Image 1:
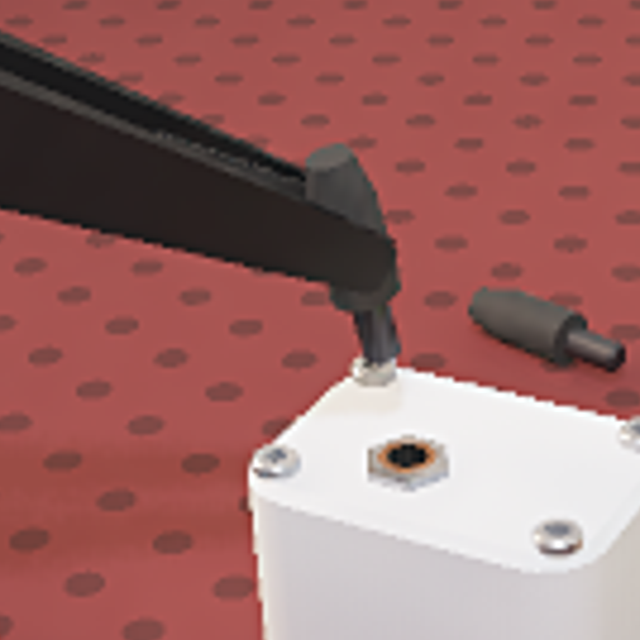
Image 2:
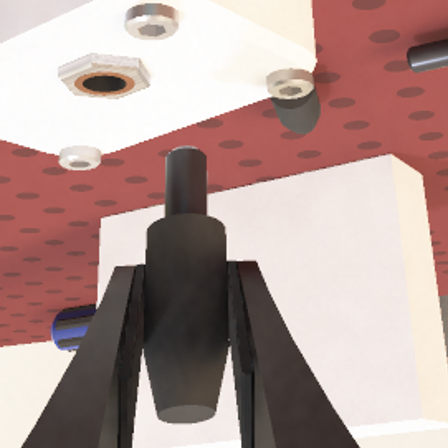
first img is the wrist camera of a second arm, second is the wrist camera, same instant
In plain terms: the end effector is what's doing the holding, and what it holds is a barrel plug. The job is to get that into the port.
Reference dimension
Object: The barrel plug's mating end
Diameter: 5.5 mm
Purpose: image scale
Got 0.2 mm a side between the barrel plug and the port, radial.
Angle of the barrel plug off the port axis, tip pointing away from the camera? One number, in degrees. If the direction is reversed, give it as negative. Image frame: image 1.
+3
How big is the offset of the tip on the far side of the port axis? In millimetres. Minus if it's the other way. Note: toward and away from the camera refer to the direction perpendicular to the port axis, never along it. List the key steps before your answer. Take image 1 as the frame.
Image 1: tip at [384, 357], port at [407, 456]
Image 2: tip at [186, 153], port at [104, 83]
Let g be the gap along the axis, d the offset away from image 1's camera, and s the offset to the right in image 1
s ≈ -2.5 mm
In image 1 it looks 14.0 mm out along the axis: 0.85 g + 0.53 d = 14.0
In image 2 it looks 11.1 mm across the axis (right is positive): 0.98 d - 0.21 s = 11.1
Solving: g = 9.7 mm, d = 10.8 mm
So: +10.8
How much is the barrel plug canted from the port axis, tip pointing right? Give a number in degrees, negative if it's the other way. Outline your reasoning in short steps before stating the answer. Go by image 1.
Tip at [384, 357]
30 mm back along its center line: [332, 171]
If it were straight, that would be at [372, 160]
The difference has a component of 40.8 px left
At about 7.55 px/mm, that's 40.8 / 7.55 = 5.4 mm
Its tail end leans asin(5.4 / 30) = 10° that way, so its tip points right
So: +10
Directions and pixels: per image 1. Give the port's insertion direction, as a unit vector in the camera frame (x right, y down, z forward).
[0.04, 0.81, 0.59]
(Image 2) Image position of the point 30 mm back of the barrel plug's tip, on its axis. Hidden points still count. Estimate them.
[186, 393]
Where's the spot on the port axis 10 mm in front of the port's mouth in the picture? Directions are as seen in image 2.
[101, 155]
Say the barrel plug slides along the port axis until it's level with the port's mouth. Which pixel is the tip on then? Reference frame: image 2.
[185, 84]
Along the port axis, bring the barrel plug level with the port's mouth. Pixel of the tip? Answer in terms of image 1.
[387, 417]
